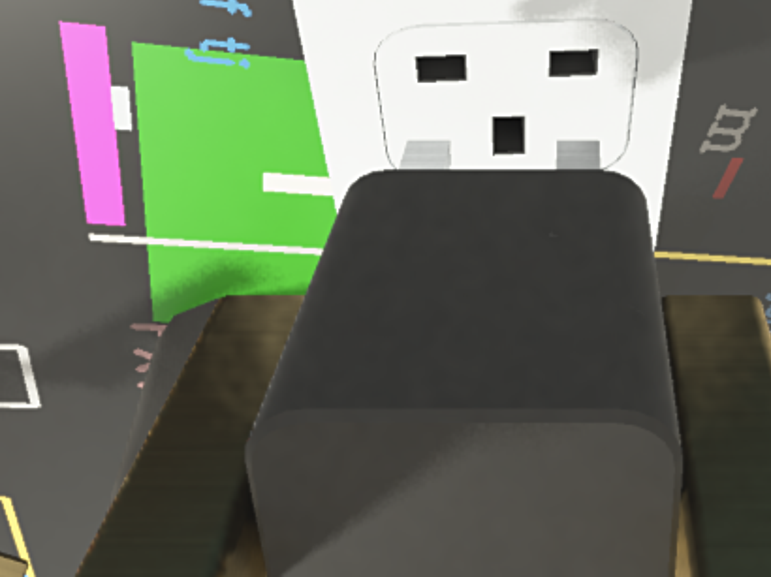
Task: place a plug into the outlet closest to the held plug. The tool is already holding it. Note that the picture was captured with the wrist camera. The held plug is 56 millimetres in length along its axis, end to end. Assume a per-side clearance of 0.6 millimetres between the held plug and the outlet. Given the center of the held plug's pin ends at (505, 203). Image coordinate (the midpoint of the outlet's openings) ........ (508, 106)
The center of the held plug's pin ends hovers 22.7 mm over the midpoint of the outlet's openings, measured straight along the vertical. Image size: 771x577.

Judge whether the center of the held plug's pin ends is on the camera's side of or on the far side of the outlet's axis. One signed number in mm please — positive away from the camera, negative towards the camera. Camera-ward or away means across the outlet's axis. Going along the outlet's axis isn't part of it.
-2
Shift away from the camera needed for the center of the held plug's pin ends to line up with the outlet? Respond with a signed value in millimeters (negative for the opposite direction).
2
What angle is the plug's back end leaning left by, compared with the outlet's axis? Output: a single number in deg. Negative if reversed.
5
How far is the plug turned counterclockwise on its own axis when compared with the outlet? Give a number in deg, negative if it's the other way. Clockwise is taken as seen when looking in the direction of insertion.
1
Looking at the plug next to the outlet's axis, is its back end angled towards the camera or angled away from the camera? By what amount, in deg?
Towards, 17°
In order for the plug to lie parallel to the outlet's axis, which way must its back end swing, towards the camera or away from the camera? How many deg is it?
Away, 17°
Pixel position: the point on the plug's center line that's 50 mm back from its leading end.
(474, 490)
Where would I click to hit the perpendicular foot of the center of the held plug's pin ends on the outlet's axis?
(514, 210)
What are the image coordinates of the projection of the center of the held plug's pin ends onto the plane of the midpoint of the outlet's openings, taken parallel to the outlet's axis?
(500, 98)
